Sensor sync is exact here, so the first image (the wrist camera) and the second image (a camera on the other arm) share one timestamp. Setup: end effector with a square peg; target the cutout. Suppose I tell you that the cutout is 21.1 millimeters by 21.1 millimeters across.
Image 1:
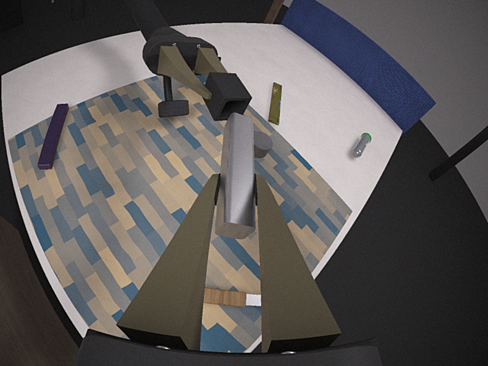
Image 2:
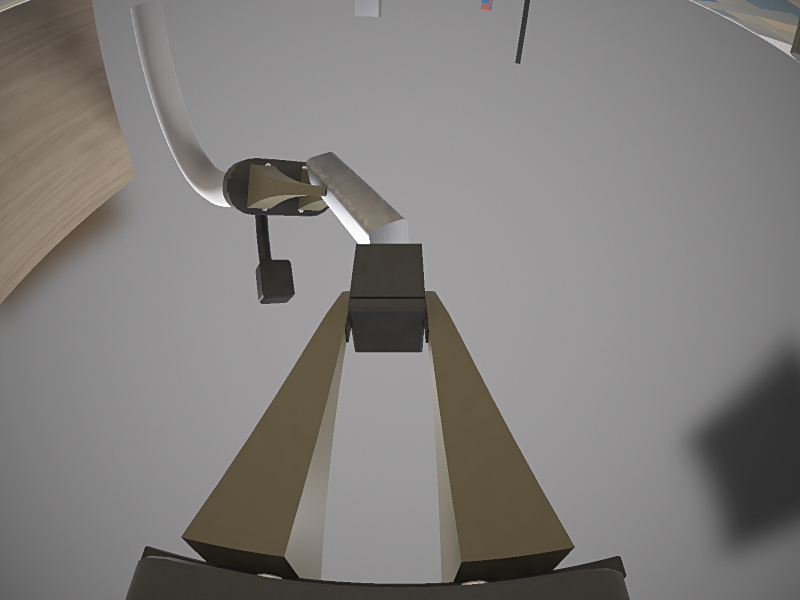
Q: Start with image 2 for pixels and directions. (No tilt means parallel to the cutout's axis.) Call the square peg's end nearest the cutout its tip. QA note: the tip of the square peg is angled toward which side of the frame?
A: Right
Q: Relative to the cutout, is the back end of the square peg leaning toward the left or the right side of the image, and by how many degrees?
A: Toward the left side, 28 degrees
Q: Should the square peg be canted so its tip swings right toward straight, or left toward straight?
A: Left
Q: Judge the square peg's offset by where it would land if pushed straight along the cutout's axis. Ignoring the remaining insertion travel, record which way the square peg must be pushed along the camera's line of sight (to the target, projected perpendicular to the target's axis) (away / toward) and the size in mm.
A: Away, 3 mm
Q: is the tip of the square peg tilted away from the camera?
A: no
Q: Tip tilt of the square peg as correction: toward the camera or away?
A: As correction, the tip should be tilted 4° away from the camera.
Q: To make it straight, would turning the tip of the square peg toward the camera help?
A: No
